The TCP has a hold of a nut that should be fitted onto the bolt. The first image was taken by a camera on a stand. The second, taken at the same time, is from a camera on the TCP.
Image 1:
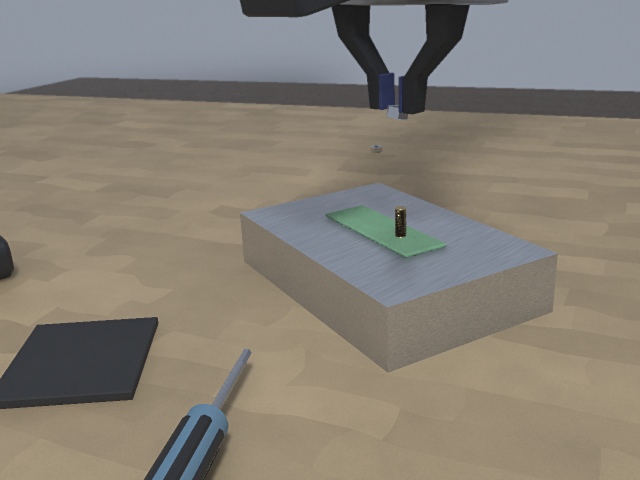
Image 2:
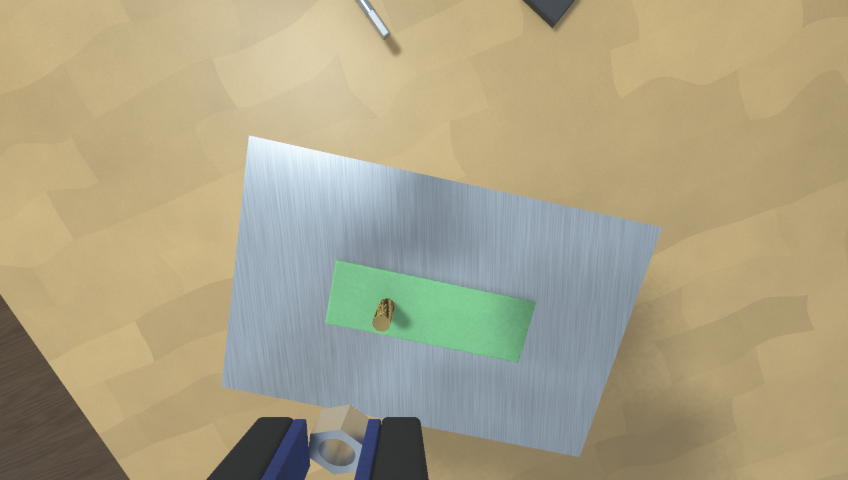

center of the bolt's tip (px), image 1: x=400, y=207
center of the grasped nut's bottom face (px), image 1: x=396, y=117
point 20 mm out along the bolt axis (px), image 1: x=400, y=168
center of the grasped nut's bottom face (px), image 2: x=347, y=425
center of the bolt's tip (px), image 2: x=381, y=323
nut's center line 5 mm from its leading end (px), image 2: x=337, y=452
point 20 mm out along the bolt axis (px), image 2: x=370, y=358
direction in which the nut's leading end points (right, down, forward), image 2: [0.11, -0.34, 0.93]
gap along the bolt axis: 45.5 mm
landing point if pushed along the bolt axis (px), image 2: x=382, y=317
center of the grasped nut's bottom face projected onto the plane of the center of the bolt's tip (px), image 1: x=396, y=208
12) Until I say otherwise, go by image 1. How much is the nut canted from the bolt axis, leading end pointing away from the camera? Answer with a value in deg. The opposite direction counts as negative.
-3.1
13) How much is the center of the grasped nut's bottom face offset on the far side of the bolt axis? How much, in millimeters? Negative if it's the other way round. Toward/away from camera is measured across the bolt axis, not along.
-1.3
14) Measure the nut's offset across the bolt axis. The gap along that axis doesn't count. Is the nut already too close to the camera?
Yes
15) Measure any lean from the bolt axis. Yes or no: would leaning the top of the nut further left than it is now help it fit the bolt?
yes
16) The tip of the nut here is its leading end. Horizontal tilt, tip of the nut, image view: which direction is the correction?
Right
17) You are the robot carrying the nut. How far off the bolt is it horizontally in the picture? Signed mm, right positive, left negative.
-1.8 mm
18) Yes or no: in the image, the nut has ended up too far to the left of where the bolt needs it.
Yes
